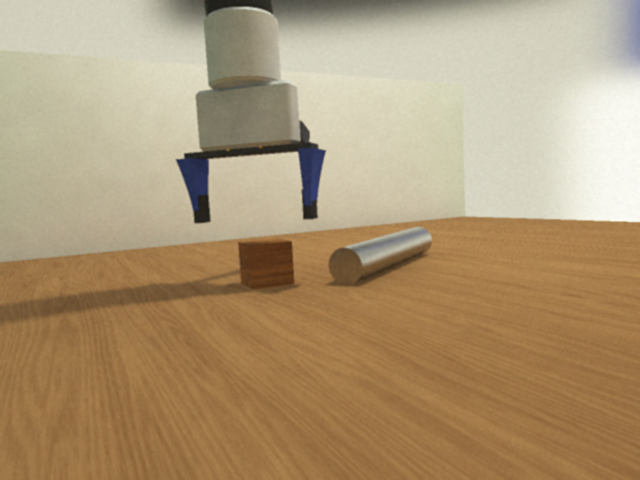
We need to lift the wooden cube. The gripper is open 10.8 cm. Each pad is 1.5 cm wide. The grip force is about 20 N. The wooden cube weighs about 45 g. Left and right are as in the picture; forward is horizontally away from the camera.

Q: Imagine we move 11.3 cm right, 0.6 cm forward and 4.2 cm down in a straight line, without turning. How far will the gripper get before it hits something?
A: About 6.1 cm
